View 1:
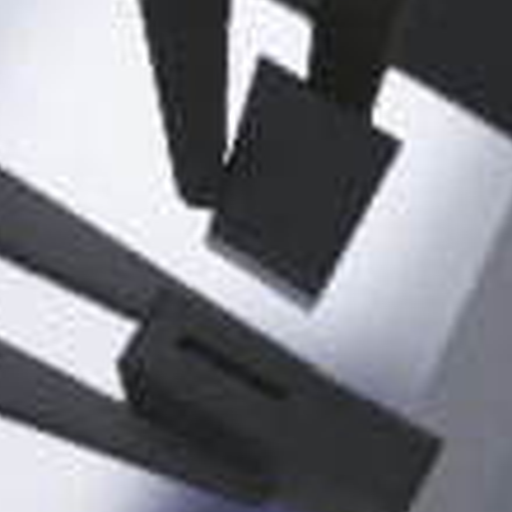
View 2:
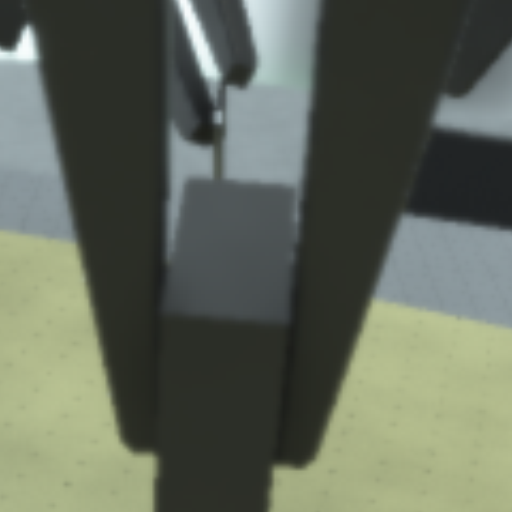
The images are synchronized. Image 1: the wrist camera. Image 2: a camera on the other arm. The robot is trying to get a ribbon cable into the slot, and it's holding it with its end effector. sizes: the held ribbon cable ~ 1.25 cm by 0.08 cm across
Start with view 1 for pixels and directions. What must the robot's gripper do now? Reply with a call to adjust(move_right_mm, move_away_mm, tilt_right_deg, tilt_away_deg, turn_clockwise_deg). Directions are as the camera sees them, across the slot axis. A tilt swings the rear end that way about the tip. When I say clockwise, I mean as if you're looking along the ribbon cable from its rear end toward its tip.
adjust(-2.6, -1.8, -7, 1, -3)

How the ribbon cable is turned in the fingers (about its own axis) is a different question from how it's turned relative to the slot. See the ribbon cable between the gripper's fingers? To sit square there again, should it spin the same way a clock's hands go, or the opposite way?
It should spin the opposite way to a clock's hands, by 27°.

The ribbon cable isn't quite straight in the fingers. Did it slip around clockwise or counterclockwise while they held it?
It slipped around clockwise, 27 degrees.
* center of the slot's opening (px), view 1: x=231, y=366
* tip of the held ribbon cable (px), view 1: x=258, y=277
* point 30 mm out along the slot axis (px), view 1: x=230, y=271
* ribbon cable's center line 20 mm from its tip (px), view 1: x=289, y=201
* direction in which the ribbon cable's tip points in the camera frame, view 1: [-0.09, 0.24, 0.97]
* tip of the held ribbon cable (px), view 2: x=217, y=174
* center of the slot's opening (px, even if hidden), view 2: x=230, y=276
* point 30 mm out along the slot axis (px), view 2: x=246, y=140
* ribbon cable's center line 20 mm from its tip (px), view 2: x=222, y=115
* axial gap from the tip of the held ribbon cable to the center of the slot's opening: 23.7 mm
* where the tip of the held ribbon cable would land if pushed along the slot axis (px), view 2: x=201, y=286
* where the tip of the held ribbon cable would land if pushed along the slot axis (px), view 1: x=255, y=351
